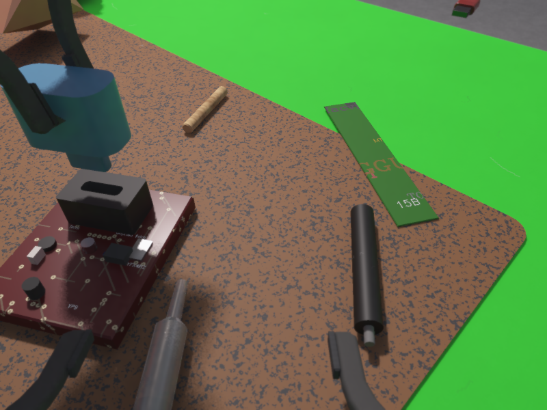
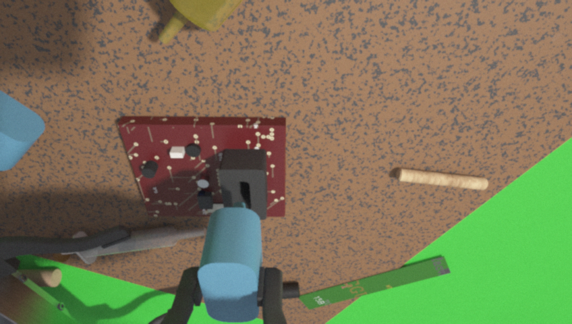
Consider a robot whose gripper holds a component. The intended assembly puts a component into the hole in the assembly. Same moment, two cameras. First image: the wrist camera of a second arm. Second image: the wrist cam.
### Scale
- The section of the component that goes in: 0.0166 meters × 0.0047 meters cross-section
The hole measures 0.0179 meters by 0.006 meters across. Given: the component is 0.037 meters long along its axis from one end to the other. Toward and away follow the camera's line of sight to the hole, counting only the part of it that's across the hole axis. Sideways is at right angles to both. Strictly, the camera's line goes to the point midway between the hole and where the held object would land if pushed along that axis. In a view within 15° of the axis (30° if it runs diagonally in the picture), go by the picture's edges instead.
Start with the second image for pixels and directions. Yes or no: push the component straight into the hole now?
Yes. It's lined up and straight, so guide it straight in.

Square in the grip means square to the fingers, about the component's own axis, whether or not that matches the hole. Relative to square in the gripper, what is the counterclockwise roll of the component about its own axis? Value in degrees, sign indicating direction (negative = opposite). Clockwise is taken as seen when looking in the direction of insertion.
0

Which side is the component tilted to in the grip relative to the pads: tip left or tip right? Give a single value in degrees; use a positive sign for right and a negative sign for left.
0
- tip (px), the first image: (91, 166)
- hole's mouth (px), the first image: (101, 188)
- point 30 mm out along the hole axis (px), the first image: (77, 126)
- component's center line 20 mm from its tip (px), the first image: (74, 122)
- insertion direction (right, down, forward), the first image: [0.02, 0.72, 0.69]
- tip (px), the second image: (240, 215)
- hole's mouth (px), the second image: (243, 196)
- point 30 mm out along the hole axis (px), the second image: (236, 251)
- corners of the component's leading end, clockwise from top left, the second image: (233, 201), (244, 201), (247, 227), (236, 227)
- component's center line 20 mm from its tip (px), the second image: (235, 254)
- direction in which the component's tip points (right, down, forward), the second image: [0.00, -0.63, 0.77]
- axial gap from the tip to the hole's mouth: 11.6 mm
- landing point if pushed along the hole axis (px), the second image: (243, 195)
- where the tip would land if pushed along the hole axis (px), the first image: (100, 188)
